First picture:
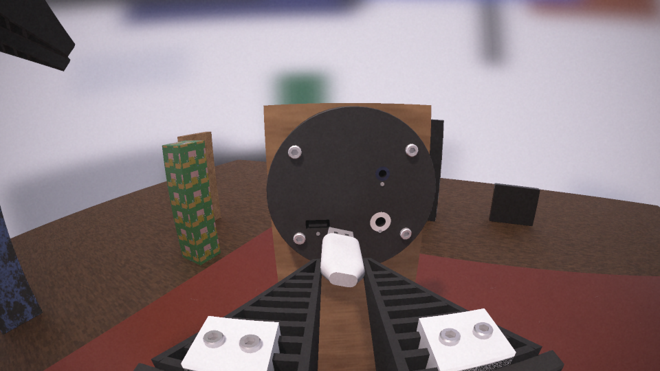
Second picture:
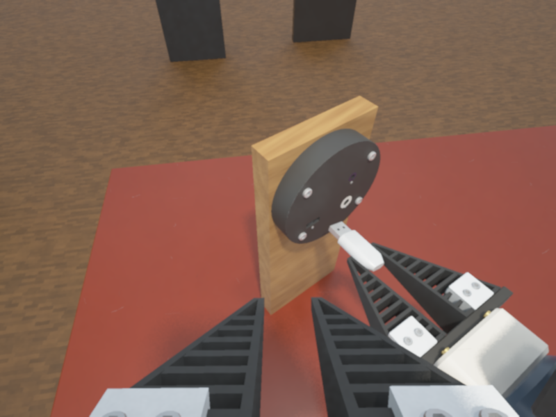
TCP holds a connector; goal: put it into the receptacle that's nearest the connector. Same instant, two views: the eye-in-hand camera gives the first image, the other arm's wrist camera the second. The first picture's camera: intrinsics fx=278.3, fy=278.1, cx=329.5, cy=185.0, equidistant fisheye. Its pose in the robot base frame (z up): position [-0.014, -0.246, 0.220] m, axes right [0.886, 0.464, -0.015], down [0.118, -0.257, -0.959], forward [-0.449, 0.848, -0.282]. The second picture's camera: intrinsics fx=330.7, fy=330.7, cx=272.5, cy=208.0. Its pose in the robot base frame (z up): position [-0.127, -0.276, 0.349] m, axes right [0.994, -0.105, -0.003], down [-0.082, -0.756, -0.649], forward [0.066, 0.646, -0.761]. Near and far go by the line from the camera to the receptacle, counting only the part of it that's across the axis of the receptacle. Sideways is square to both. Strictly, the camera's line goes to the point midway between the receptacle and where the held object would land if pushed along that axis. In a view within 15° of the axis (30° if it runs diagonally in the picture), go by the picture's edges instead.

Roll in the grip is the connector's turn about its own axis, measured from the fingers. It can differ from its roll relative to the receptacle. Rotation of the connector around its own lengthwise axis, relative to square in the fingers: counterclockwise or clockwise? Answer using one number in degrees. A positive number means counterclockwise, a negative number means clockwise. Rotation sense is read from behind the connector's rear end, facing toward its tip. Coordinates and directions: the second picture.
-14
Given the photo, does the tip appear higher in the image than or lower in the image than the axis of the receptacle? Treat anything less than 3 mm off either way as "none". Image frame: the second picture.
higher
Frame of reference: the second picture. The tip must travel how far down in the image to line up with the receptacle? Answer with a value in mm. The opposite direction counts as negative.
9.3
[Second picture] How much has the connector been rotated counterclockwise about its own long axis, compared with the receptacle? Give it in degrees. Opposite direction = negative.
-14
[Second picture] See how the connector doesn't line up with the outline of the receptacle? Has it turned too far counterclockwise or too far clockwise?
clockwise
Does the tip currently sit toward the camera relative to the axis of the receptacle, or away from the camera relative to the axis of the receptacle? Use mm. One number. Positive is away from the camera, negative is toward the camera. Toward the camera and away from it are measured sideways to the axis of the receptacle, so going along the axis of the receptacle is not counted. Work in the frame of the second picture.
5.6
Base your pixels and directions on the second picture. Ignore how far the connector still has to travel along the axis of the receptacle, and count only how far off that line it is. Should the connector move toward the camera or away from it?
toward
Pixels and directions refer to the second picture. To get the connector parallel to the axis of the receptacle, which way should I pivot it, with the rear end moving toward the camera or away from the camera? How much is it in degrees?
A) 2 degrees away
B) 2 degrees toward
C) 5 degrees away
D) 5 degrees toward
C
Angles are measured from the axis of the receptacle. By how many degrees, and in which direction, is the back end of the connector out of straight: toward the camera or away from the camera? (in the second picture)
5°, toward the camera
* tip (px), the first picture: (340, 233)
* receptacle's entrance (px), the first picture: (317, 224)
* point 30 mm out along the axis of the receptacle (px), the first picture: (318, 253)
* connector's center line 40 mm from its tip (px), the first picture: (343, 275)
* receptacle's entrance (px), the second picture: (313, 222)
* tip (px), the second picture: (335, 225)
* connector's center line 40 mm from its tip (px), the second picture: (375, 264)
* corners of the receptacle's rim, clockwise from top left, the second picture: (306, 224), (320, 216), (319, 220), (306, 229)
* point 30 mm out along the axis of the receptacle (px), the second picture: (342, 250)
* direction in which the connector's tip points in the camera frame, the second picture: [-0.55, -0.59, 0.59]
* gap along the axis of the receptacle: 11.6 mm
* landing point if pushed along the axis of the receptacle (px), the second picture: (324, 215)
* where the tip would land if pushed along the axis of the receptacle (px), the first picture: (338, 223)
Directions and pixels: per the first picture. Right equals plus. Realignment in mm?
-10.8 mm
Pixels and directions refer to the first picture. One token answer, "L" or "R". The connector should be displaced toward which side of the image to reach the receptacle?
L
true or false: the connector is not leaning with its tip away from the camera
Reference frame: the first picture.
false
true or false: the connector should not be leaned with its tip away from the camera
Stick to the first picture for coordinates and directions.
true
